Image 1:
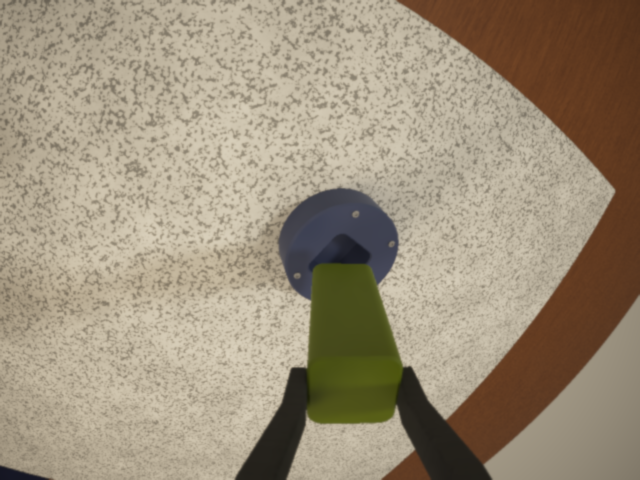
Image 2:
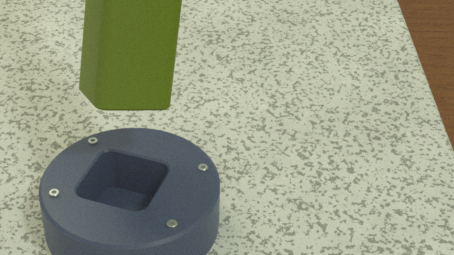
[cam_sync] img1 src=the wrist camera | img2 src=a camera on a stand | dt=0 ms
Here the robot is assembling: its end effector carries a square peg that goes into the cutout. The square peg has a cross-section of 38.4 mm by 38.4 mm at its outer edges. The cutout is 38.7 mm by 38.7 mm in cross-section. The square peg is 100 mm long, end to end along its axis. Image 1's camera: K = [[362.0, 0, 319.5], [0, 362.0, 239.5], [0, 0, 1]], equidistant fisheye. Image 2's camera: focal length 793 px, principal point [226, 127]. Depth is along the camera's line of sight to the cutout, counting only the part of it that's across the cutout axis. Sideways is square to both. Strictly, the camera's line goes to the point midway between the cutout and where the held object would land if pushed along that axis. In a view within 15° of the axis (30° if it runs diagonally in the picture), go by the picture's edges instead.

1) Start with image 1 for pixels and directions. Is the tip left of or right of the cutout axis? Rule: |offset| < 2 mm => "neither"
left

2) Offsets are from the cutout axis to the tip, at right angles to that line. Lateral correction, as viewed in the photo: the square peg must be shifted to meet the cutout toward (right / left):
Right

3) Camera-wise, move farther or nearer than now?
Farther

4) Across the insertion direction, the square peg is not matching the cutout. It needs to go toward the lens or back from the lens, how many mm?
Back from the lens, 11.6 mm.

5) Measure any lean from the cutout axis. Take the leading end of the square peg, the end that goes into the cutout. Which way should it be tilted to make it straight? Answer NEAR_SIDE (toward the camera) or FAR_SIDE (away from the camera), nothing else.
NEAR_SIDE

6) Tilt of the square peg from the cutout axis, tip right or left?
right

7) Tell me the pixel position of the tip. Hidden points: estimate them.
[341, 290]

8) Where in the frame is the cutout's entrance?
[340, 262]

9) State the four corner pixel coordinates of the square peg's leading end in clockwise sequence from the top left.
[314, 264], [371, 265], [367, 314], [314, 314]

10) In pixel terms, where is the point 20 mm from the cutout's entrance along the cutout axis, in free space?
[349, 278]

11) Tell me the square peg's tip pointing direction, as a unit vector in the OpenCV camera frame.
[0.01, -0.31, 0.95]

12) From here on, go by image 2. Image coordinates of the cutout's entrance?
[122, 178]

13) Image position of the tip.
[123, 99]

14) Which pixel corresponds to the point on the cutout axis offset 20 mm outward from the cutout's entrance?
[120, 148]

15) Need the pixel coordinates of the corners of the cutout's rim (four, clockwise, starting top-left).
[104, 147], [172, 163], [143, 212], [71, 193]

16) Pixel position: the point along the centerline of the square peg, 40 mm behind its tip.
[131, 19]

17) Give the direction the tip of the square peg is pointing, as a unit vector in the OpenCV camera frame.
[-0.13, 0.94, 0.30]

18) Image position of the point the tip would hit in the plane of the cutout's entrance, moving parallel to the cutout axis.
[127, 160]

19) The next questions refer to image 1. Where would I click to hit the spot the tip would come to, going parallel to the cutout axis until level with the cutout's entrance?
[324, 257]
